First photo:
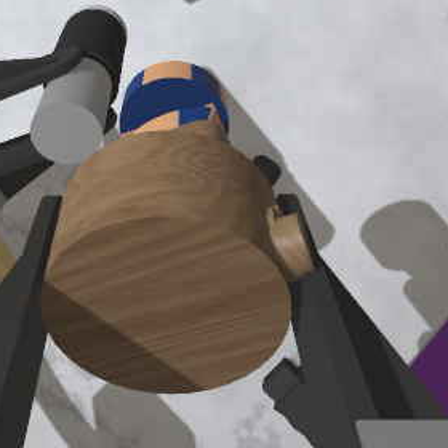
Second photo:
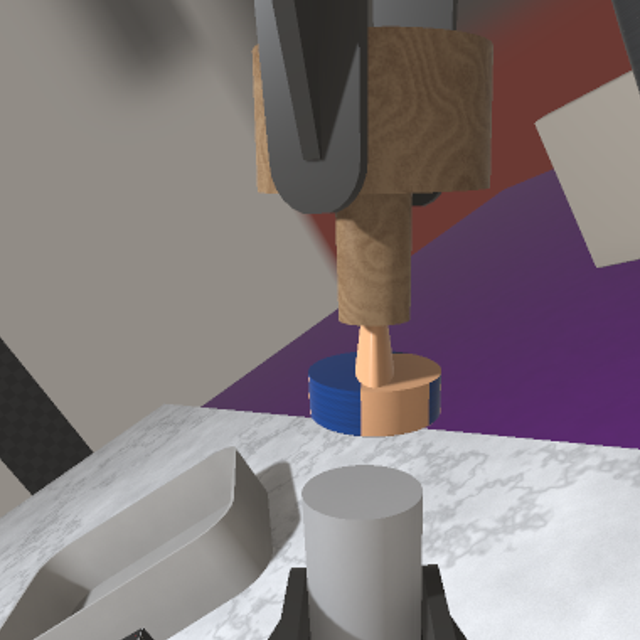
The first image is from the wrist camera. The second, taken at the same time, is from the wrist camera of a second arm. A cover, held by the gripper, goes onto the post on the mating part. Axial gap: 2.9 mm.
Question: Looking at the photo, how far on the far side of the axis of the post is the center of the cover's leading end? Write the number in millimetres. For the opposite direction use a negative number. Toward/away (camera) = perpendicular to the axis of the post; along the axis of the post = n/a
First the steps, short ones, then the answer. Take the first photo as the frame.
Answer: The first photo: leading end at (174, 107), post at (66, 134)
The second photo: leading end at (374, 411), post at (362, 489)
Let g be the gap along the axis, d the offset away from the first photo's camera, and s the offset to the right in the first photo
s ≈ 29.3 mm
In the first photo it looks -15.0 mm out along the axis: 0.54 g + 0.83 d - 0.13 s = -15.0
In the second photo it looks 17.4 mm out along the axis: 0.89 g - 0.25 d + 0.37 s = 17.4
Solving: g = 3.0 mm, d = -15.5 mm
Final answer: -15.5
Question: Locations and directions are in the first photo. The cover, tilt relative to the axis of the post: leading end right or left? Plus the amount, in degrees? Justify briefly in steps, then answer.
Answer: Leading end at (174, 107)
50 mm back along its center line: (168, 233)
If it were straight, that would be at (178, 229)
The difference has a component of 8.2 px left
At about 4.99 px/mm, that's 8.2 / 4.99 = 1.6 mm
Its rear end leans asin(1.6 / 50) = 2° that way, so its leading end points right
Final answer: Right, 2°
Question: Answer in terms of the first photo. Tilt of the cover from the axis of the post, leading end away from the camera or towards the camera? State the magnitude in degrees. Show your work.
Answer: If it were straight, the cover would be seen about 29° from end-on
It's seen about 30° from end-on
Its rear end leans 30 - 29 = 1° away from the camera, so its leading end points towards the camera
Final answer: Towards, 1°
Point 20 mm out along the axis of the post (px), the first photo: (54, 175)
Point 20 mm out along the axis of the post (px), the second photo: (359, 379)
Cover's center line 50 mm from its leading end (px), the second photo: (373, 169)
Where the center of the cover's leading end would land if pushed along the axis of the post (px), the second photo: (375, 423)
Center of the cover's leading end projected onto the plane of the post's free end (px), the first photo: (174, 102)
